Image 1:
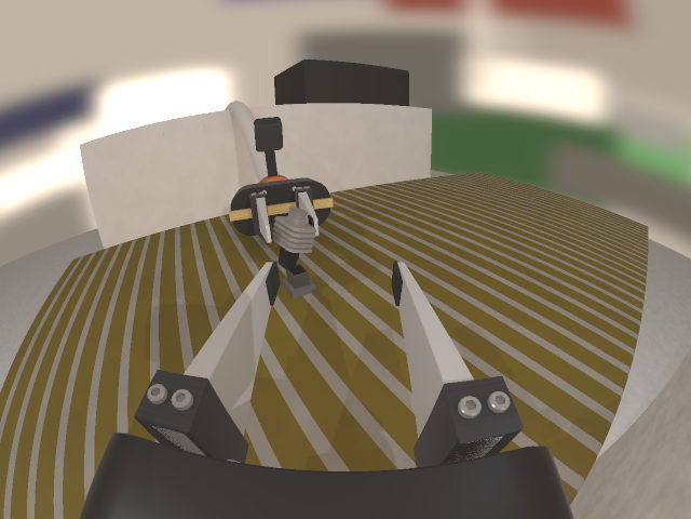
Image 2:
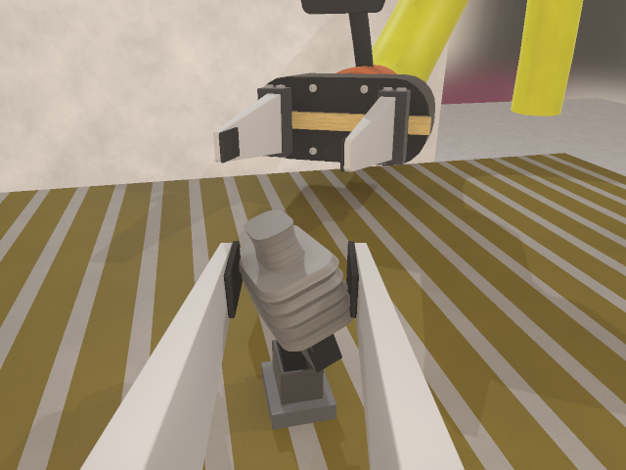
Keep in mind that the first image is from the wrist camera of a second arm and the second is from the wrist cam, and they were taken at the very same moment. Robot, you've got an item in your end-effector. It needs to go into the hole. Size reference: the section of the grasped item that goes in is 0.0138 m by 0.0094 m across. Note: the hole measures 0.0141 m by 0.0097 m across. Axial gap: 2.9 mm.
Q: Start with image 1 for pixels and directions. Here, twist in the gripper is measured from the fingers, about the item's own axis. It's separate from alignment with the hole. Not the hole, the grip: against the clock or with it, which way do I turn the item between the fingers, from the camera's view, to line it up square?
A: with
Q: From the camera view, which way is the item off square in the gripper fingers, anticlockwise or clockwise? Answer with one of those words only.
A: anticlockwise
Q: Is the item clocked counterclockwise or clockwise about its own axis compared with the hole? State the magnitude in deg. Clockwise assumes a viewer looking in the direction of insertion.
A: counterclockwise, 12 degrees
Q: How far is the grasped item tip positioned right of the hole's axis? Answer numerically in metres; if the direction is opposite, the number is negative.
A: -0.008
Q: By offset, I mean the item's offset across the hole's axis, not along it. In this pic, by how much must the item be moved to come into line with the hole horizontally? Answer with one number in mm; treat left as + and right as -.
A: -8 mm
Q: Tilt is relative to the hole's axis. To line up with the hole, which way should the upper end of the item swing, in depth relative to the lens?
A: Toward the lens
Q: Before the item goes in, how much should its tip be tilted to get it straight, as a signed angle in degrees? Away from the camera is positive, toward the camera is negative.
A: +4°
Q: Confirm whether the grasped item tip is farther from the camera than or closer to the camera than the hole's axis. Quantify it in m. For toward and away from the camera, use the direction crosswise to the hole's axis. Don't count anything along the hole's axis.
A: farther, 0.003 m
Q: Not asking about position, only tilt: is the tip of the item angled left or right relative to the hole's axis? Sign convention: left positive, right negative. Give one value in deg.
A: +18
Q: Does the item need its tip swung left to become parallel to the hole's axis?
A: no
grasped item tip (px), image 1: (286, 266)
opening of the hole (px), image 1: (296, 269)
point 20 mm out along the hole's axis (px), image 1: (294, 248)
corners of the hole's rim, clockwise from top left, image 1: (288, 267), (298, 264), (305, 271), (294, 274)
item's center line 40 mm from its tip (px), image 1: (295, 221)
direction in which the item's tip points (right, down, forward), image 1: [-0.25, 0.92, 0.30]
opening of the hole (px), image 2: (296, 353)
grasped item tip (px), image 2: (320, 354)
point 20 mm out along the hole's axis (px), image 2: (296, 302)
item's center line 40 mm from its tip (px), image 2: (279, 252)
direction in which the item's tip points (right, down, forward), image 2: [0.30, 0.84, 0.45]
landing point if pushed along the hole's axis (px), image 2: (320, 361)
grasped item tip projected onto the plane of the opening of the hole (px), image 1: (286, 269)
